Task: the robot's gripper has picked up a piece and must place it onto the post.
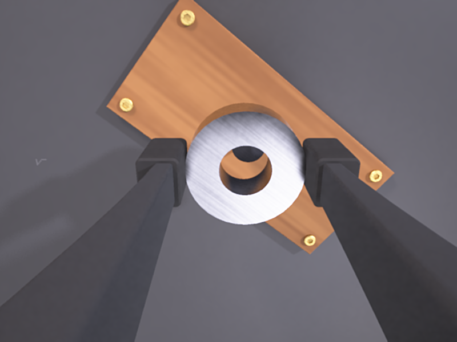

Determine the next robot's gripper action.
Move the piece 1.9 mm right. Then slide it straight on.

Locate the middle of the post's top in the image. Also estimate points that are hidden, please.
x=248, y=146

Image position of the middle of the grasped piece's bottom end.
x=243, y=156

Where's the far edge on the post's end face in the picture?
x=250, y=162

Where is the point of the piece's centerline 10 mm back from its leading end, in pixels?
x=245, y=168

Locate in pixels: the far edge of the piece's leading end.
x=251, y=204

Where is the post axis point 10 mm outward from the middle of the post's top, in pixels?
x=250, y=156

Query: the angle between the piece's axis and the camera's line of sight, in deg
19 degrees

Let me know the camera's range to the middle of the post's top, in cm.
11.7 cm

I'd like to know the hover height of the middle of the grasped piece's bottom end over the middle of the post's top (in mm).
9.9 mm

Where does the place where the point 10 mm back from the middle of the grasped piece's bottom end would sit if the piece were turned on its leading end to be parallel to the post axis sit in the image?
x=245, y=168

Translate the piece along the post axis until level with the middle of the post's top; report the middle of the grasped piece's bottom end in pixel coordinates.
x=242, y=146
